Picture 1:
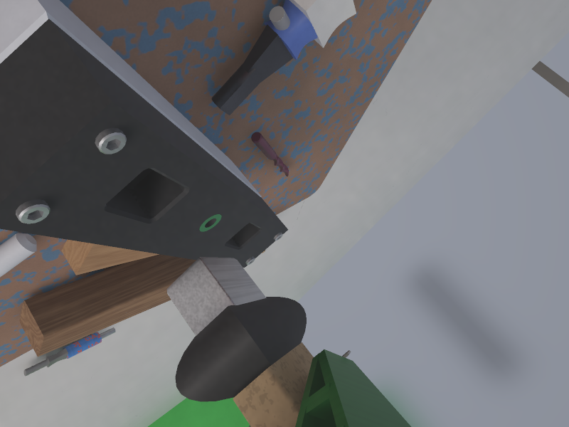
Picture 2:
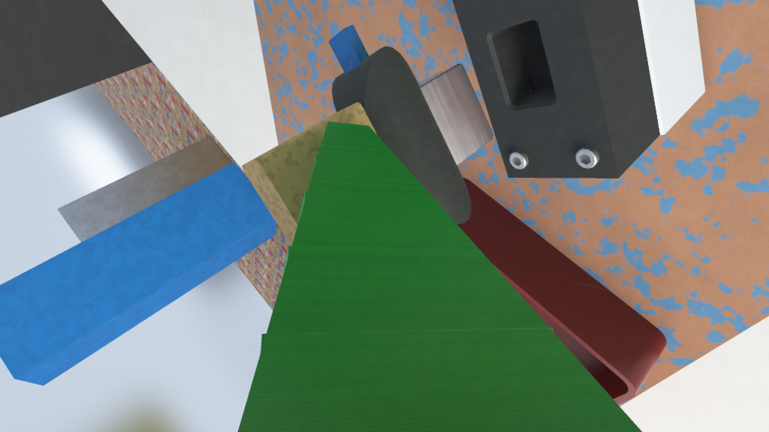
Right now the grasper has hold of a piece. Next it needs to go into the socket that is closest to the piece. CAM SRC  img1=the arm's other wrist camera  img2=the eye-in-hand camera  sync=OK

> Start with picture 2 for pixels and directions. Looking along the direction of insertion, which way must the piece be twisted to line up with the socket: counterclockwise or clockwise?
clockwise
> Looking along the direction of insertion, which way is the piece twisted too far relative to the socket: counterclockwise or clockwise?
counterclockwise
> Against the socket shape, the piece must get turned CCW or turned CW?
CW
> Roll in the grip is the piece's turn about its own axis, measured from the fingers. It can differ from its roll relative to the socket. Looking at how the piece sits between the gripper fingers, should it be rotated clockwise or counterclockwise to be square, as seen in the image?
Counterclockwise
